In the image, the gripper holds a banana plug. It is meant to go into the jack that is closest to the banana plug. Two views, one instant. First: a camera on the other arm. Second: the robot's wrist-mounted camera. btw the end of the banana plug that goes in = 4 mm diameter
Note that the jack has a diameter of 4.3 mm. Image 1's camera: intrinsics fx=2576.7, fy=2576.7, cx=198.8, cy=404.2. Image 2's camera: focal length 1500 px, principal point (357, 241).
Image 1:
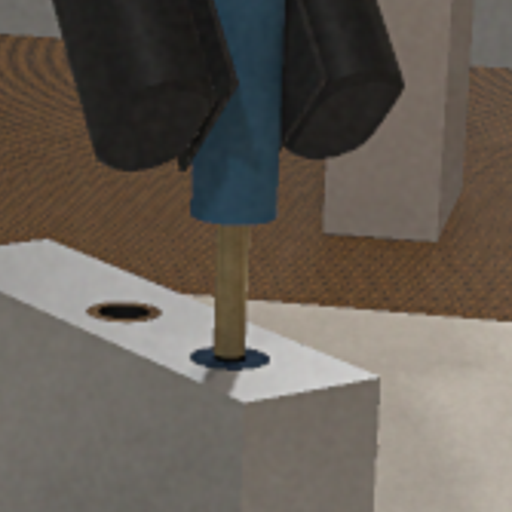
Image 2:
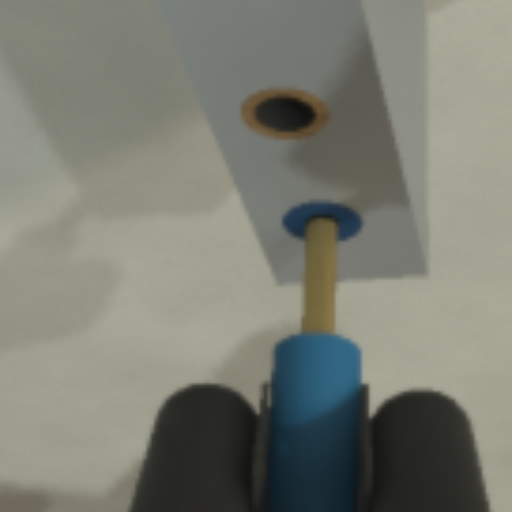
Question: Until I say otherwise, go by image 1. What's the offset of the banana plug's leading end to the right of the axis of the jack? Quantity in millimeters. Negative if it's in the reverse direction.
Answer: 0
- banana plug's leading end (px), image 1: (229, 356)
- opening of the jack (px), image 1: (229, 358)
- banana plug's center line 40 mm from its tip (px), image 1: (239, 34)
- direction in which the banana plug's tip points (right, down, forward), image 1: [-0.03, 0.95, 0.31]
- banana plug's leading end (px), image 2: (322, 223)
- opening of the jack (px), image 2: (322, 222)
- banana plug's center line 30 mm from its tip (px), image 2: (313, 446)
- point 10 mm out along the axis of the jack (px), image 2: (320, 293)
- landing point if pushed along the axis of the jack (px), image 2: (322, 222)
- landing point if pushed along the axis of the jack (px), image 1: (229, 358)
